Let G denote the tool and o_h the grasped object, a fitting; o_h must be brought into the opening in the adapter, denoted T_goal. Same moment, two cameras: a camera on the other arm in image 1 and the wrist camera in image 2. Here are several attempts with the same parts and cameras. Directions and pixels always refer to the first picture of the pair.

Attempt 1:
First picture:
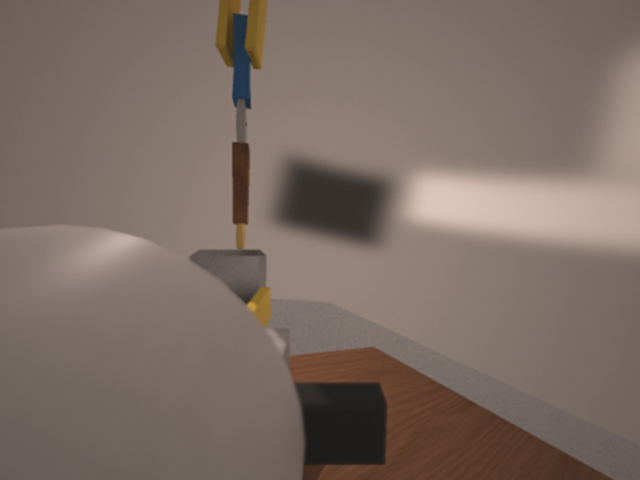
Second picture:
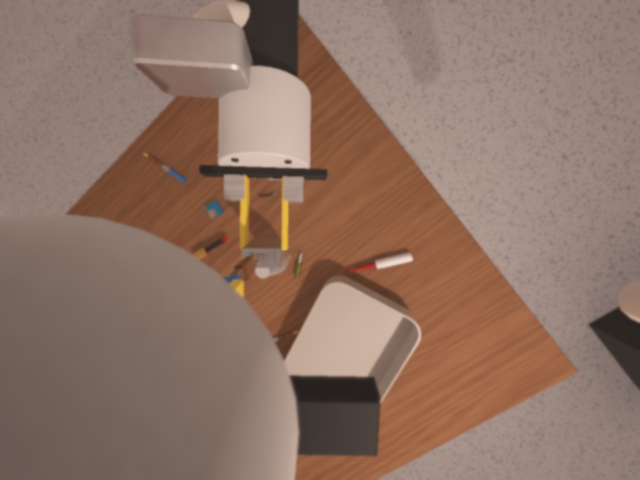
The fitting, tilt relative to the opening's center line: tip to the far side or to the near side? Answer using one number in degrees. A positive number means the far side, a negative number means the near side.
0

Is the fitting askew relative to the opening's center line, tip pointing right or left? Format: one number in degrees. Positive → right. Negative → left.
0

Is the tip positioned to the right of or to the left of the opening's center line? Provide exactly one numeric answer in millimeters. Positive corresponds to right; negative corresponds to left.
-0.1

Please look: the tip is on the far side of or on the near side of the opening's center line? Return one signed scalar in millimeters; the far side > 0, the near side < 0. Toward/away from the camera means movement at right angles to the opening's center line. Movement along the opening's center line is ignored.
-1.2
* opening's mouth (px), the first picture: (240, 249)

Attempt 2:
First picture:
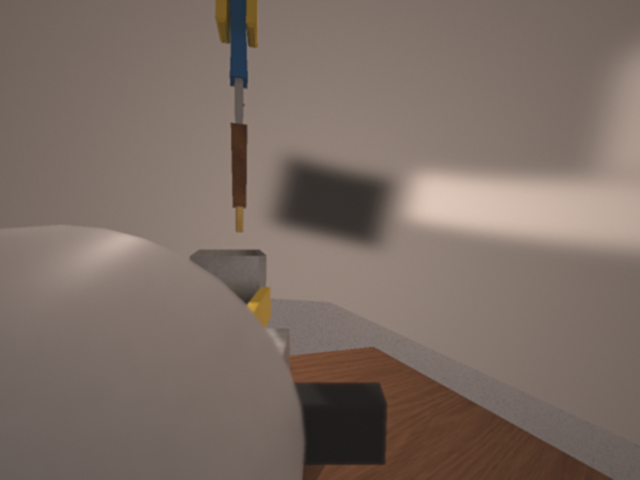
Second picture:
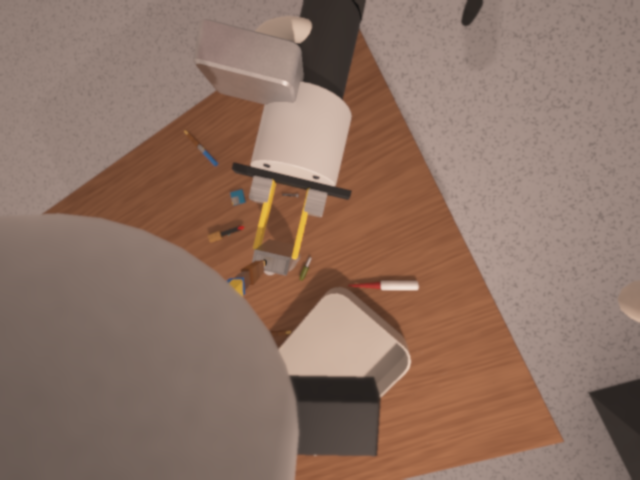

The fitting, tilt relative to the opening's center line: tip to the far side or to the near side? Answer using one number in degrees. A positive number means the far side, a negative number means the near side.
+3

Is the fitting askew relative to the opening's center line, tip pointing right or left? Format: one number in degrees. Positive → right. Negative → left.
+1

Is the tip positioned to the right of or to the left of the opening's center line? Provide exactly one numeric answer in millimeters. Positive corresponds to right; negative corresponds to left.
-0.5

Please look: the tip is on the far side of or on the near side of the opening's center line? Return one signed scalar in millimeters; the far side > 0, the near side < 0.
-1.2
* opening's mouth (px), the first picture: (240, 249)

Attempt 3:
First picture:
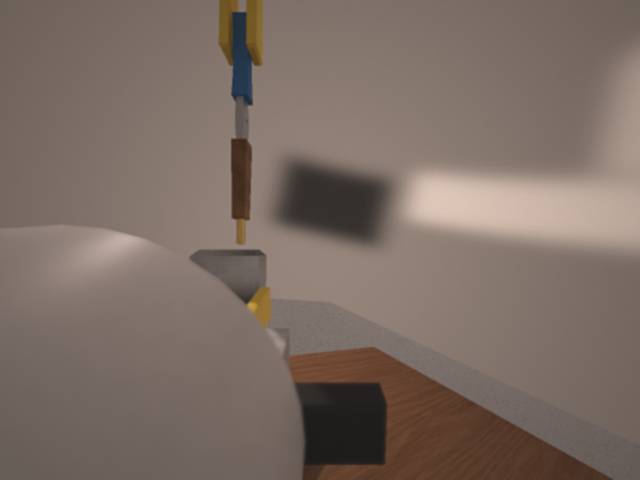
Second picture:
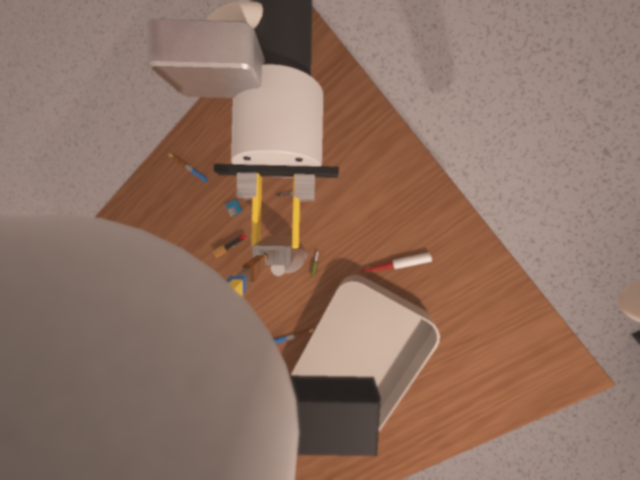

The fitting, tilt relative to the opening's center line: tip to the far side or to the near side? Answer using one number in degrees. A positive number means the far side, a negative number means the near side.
0

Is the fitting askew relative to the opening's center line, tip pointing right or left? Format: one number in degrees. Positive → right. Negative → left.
0

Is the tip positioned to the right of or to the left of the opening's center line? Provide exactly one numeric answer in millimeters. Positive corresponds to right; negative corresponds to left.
0.0

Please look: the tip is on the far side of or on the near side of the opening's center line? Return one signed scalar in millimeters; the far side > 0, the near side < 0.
0.0
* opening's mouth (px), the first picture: (240, 249)

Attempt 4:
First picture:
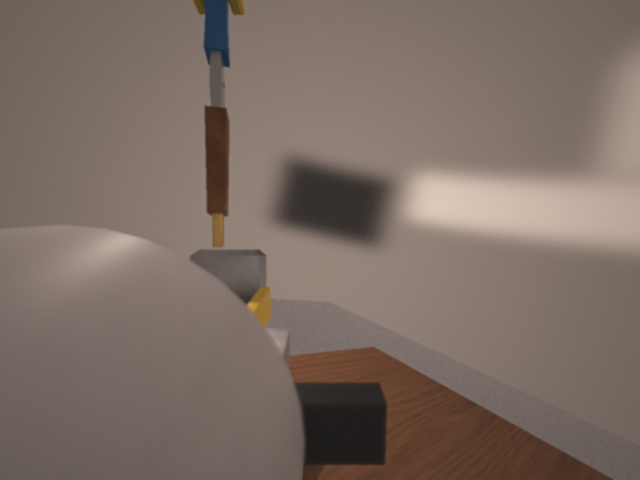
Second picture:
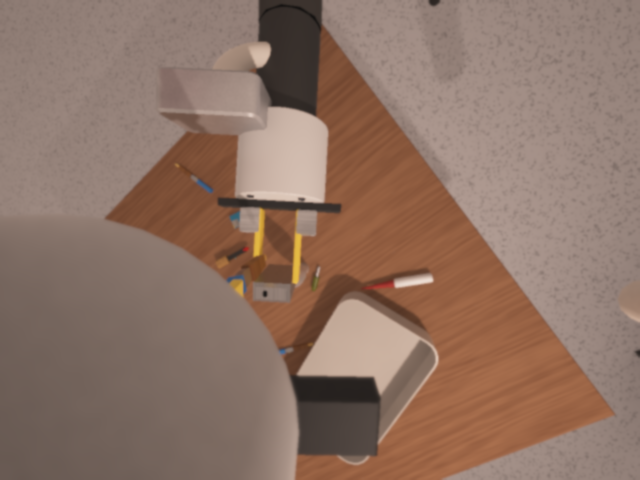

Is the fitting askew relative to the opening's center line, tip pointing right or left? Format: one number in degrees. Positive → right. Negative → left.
+1

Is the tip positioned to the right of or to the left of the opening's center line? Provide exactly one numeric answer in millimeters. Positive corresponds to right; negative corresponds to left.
-7.1

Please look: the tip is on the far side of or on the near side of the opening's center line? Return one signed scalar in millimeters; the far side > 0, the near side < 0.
-23.8
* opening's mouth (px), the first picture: (240, 249)
